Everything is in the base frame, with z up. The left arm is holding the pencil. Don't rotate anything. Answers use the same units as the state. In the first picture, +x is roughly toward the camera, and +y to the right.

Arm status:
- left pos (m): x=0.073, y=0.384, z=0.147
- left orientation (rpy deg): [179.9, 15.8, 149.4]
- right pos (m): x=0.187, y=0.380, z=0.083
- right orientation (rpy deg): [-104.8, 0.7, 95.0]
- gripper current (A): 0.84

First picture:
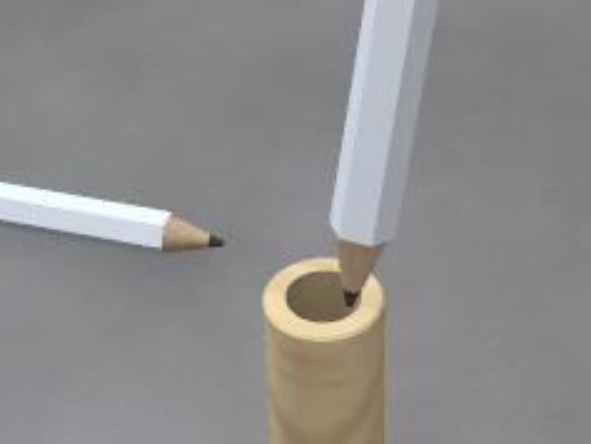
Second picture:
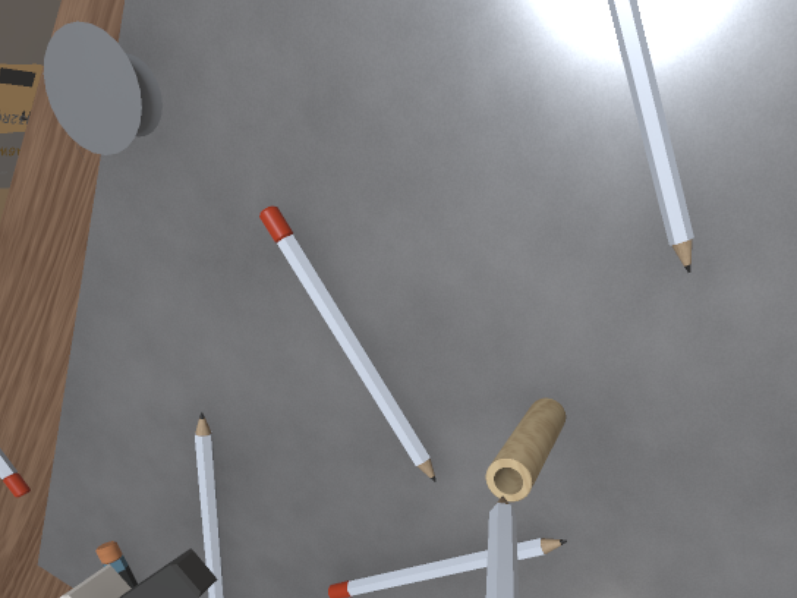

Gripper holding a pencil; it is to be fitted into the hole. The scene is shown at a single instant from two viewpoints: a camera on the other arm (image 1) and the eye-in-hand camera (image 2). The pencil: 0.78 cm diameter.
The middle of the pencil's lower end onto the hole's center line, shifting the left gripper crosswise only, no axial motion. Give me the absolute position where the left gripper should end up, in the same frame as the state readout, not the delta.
x=0.070, y=0.381, z=0.147
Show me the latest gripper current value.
0.84 A
